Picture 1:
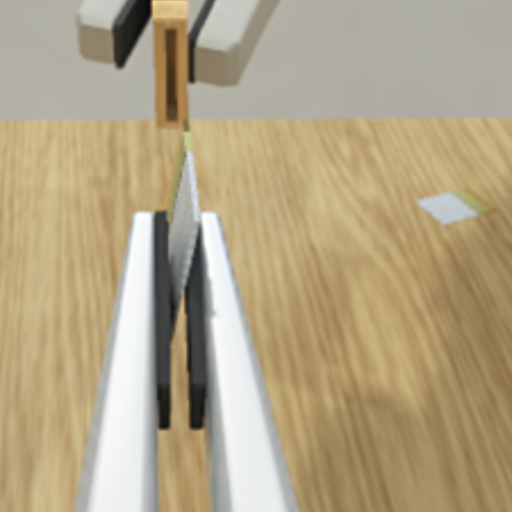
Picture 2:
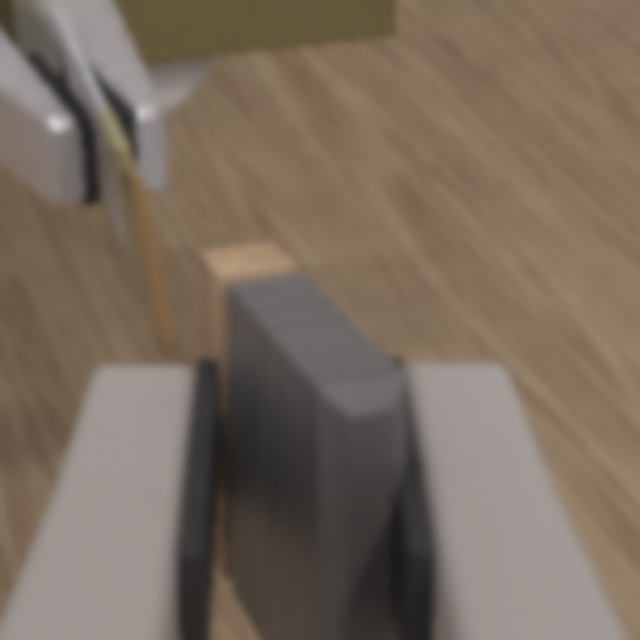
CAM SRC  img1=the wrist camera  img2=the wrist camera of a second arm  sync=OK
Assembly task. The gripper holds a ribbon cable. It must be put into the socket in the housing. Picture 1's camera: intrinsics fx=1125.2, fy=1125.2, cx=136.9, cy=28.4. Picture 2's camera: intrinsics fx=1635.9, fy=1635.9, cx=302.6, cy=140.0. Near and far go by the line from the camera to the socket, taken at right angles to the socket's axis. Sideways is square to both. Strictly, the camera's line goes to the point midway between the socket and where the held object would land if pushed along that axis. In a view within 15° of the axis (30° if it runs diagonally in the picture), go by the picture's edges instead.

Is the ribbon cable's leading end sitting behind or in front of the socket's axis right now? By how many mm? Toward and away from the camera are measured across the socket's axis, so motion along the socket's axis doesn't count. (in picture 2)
in front, 1.0 mm

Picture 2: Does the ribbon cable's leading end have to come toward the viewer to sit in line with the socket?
no

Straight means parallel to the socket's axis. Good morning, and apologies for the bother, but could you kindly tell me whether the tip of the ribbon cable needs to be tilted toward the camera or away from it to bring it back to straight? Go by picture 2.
Toward

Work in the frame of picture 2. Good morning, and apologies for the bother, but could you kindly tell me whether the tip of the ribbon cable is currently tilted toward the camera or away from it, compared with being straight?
Away

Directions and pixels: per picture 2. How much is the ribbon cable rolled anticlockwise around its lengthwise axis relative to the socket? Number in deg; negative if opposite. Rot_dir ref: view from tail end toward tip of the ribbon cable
-12

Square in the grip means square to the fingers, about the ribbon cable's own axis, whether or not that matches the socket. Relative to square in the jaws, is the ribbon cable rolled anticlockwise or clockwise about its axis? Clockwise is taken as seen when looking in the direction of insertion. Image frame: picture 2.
clockwise
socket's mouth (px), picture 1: (171, 77)
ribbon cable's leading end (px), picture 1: (172, 177)
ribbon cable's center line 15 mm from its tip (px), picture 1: (177, 233)
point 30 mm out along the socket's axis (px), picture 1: (176, 223)
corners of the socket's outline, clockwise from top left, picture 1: (165, 29), (176, 29), (177, 121), (166, 121)
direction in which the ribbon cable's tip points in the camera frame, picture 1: [-0.01, -0.34, 0.94]
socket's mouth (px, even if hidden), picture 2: (236, 395)
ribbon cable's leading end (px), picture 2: (153, 262)
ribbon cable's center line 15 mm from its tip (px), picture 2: (106, 159)
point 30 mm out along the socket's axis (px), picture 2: (128, 251)
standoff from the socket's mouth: 23.1 mm
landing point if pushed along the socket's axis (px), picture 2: (241, 375)
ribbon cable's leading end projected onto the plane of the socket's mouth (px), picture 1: (169, 69)
